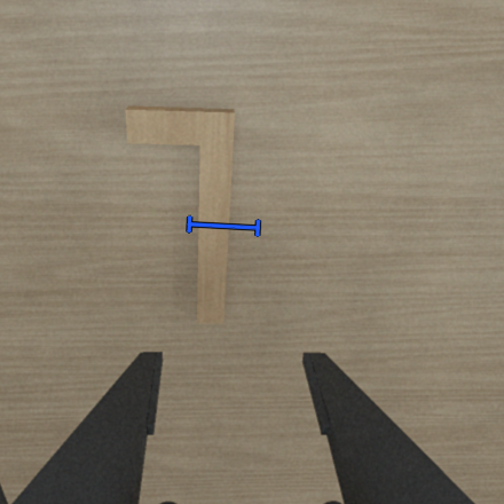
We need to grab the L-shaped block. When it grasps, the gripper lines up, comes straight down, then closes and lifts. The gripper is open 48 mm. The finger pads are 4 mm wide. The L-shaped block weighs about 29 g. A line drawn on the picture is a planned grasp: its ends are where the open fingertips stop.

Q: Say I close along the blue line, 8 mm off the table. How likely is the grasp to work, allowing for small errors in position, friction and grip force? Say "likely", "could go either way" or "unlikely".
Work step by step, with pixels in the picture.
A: Open fingertips: [189, 224] and [257, 227]
Way in: clear.
The fingers overlap it by 3 mm from their tips.
Width at the pads: 20 mm
Once gripped, the pads press on it about 5° from head-on.
Weight: about 29 g
Center of mass: [203, 206], 15 mm horizontally from the middle of where it's gripped
The pads can hold that.
Answer: likely
